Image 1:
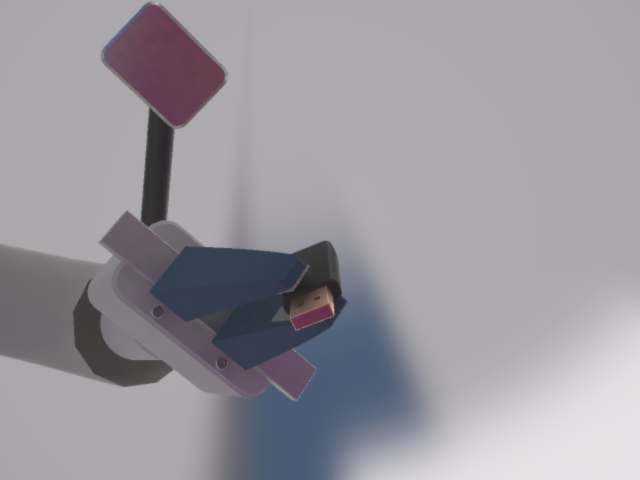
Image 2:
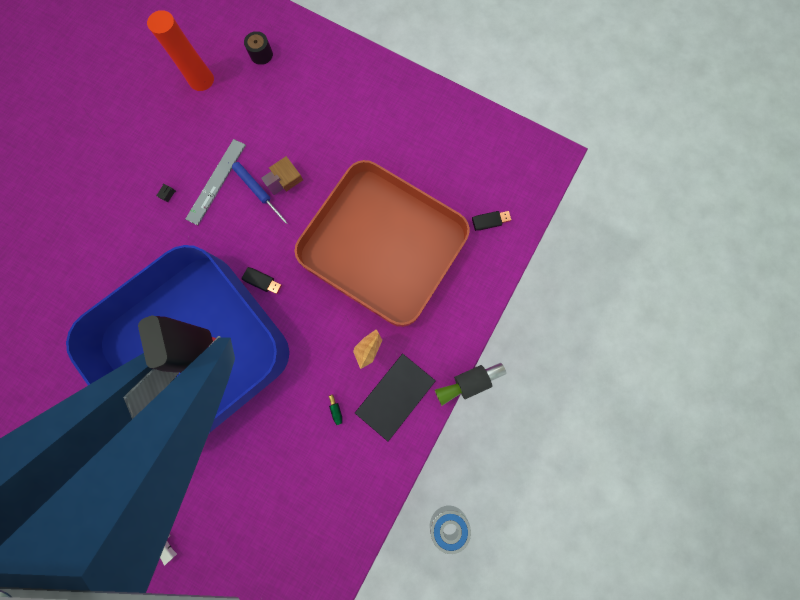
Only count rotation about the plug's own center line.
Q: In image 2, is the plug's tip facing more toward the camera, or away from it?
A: away
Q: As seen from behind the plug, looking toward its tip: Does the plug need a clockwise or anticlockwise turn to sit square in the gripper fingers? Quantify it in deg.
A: clockwise, 23 deg
